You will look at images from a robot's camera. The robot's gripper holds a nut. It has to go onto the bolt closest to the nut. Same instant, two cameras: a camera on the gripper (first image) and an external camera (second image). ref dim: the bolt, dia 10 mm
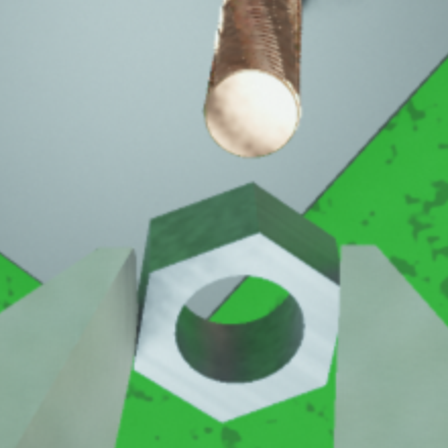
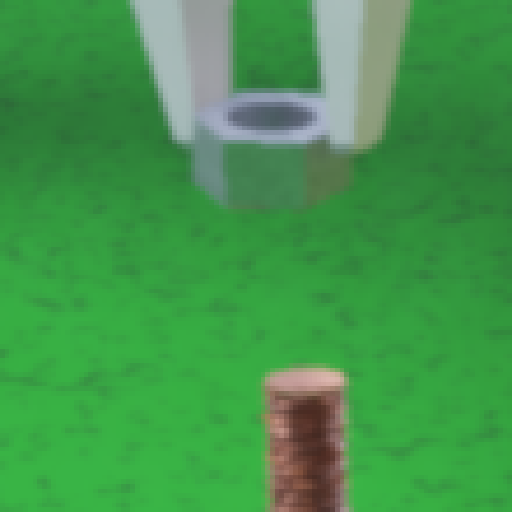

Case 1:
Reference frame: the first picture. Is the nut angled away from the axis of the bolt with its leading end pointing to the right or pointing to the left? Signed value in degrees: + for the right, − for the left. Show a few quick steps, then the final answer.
Leading end at (234, 272)
10 mm back along its center line: (241, 341)
If it were straight, that would be at (228, 328)
The difference has a component of 13.6 px to the right
At about 12.45 px/mm, that's 13.6 / 12.45 = 1.1 mm
Its rear end leans asin(1.1 / 10) = 6° that way, so its leading end points to the left
Answer: -6
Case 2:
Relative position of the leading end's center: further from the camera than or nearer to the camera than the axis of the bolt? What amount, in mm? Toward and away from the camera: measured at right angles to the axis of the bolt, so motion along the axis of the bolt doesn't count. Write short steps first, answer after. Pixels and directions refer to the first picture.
The first picture: leading end at (234, 272), bolt at (251, 114)
The second picture: leading end at (272, 185), bolt at (304, 379)
Let g be the gap along the axis, d the offset away from the first picture's camera, and s the offset to the right in the first picture
s ≈ 0.0 mm
In the first picture it looks 13.7 mm out along the axis: 0.35 g + 0.94 d = 13.7
In the second picture it looks 22.6 mm out along the axis: 0.97 g - 0.21 d - 0.13 s = 22.6
Solving: g = 24.5 mm, d = 5.5 mm
Answer: 5.5 mm further
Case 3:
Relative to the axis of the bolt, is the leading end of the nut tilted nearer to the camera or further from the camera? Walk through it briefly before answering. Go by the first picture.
If it were straight, the nut would be seen about 26° from end-on
It's seen about 33° from end-on
Its rear end leans 33 - 26 = 7° further from the camera, so its leading end points nearer to the camera
Answer: nearer
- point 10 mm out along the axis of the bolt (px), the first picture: (247, 151)
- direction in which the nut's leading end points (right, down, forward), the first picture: [-0.13, -0.39, 0.91]
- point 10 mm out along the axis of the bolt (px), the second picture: (301, 296)
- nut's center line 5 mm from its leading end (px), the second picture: (272, 145)
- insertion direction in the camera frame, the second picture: [0.03, 0.96, 0.29]
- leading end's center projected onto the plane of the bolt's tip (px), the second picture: (279, 389)
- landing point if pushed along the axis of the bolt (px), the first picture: (245, 164)
